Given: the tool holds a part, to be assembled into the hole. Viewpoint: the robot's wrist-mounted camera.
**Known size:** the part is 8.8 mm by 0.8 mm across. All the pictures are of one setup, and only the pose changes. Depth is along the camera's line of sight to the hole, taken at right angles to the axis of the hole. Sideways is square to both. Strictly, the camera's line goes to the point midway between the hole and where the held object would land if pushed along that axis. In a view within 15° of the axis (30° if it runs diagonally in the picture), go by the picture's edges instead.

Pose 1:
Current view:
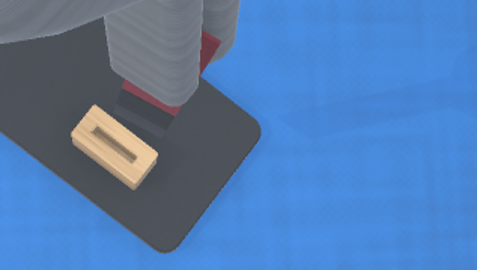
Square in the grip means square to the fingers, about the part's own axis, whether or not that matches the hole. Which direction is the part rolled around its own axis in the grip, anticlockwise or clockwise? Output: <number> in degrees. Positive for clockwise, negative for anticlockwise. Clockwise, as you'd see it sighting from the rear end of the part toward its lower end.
-14
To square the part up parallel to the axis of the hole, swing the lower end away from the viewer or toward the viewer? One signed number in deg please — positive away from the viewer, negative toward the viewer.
-1
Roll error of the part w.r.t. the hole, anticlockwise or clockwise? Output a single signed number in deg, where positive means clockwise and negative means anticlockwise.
-12
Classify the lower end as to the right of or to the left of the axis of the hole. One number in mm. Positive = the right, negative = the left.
3.9
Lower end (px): [138, 123]
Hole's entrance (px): [114, 144]
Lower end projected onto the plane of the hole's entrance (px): [134, 159]
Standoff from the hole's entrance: 19.2 mm

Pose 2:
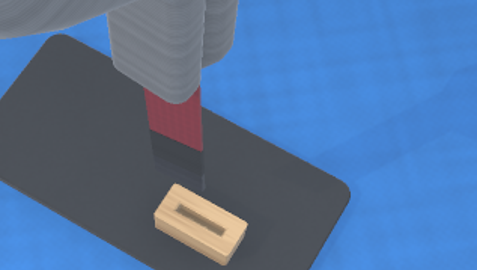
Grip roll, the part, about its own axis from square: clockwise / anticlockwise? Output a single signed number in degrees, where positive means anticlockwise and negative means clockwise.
6
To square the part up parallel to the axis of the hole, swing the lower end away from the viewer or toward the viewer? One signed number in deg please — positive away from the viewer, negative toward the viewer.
7
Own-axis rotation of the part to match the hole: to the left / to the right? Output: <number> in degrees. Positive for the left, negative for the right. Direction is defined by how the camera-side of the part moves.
1
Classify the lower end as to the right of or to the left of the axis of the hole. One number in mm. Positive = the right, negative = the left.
-4.0
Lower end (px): [180, 179]
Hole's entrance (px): [200, 219]
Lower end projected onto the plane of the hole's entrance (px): [179, 215]
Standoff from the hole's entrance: 13.9 mm

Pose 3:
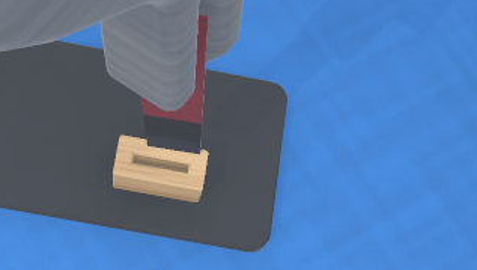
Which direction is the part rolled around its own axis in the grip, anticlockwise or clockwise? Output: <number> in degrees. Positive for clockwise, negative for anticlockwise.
-26
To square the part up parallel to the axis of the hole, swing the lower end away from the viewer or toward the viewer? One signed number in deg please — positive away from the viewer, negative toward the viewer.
-3
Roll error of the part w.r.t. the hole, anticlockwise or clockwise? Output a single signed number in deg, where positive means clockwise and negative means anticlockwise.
1
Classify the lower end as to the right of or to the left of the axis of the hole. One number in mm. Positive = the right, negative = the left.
1.7
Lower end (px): [174, 147]
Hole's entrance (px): [161, 162]
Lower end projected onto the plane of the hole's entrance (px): [171, 164]
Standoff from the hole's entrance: 5.7 mm

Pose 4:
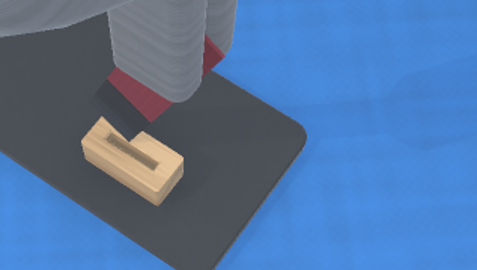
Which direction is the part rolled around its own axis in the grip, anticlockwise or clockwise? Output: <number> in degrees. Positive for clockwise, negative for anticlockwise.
1
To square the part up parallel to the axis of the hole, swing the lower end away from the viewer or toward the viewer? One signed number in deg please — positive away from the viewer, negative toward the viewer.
-17
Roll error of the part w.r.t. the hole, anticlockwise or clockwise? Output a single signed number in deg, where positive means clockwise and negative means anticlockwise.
1
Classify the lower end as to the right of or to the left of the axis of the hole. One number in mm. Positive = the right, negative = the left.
-2.8
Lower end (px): [110, 121]
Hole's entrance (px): [132, 150]
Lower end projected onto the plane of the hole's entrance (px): [111, 128]
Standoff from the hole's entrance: 2.1 mm

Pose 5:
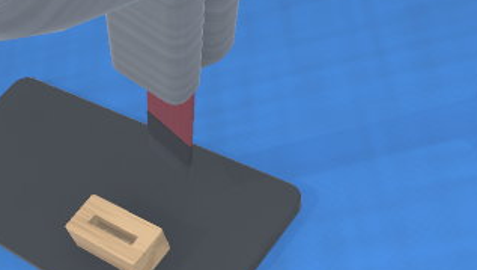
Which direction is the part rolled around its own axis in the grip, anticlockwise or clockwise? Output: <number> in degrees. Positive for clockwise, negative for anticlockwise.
8
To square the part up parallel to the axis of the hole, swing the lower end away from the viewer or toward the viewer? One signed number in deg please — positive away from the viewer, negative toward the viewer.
-17
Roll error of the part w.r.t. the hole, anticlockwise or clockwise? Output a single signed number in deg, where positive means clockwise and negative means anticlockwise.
8
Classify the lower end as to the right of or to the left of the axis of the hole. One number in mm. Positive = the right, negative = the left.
13.0
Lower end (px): [170, 161]
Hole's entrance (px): [112, 228]
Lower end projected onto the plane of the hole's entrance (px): [172, 168]
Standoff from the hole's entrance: 1.6 mm

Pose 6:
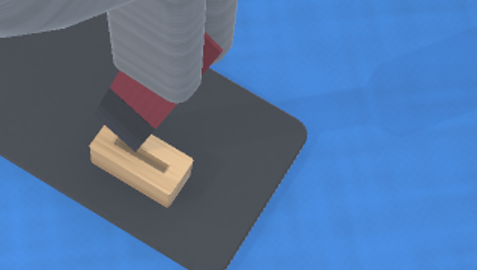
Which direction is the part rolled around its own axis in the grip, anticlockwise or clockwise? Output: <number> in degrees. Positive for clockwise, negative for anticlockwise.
0
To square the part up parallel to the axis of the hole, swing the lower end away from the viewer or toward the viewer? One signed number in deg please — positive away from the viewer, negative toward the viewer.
-9
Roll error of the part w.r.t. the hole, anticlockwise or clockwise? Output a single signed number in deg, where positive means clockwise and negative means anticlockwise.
4
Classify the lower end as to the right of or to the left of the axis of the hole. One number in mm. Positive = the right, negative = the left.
-4.1
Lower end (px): [116, 132]
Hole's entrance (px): [141, 153]
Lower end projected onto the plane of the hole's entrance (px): [116, 136]
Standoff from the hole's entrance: 1.5 mm
